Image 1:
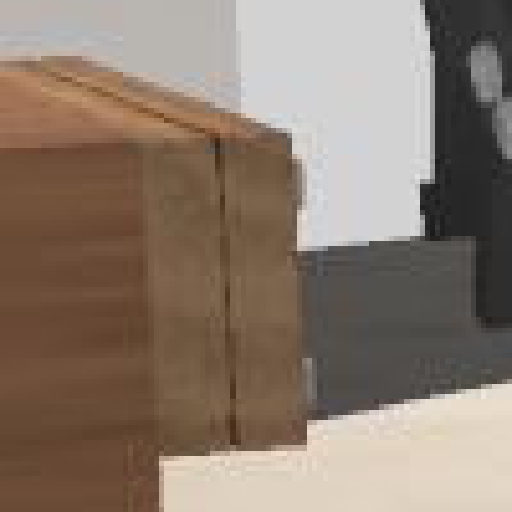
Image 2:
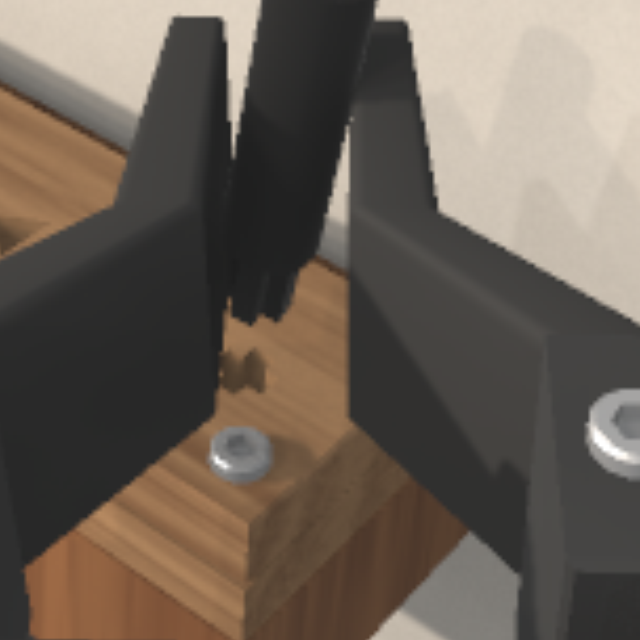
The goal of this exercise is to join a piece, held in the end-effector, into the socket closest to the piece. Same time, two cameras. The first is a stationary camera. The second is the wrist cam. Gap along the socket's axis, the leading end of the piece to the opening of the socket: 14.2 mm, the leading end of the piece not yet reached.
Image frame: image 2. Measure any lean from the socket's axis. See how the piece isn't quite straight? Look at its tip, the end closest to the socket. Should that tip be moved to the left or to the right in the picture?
Right

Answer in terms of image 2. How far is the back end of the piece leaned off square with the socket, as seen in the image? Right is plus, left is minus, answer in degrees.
6°
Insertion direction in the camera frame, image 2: [-0.07, 0.83, 0.55]
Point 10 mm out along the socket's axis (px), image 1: (374, 257)
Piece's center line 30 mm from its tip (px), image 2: (312, 30)

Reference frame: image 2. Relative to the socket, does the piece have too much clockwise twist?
No.

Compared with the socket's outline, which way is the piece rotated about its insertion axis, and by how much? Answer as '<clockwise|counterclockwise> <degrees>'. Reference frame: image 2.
counterclockwise 11
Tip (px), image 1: (422, 211)
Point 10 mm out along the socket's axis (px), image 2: (249, 289)
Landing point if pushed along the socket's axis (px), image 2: (248, 421)

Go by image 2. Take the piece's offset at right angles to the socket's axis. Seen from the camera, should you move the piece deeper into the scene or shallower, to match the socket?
Deeper

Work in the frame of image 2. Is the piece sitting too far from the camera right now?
No
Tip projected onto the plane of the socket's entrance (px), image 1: (281, 222)

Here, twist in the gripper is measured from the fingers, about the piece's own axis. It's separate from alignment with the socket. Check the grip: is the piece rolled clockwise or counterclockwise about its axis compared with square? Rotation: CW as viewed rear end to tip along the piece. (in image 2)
Clockwise
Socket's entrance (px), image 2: (244, 371)
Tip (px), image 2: (255, 301)

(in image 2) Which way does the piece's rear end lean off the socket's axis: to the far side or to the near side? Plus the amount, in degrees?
Near side, 6°
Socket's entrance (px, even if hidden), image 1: (276, 265)
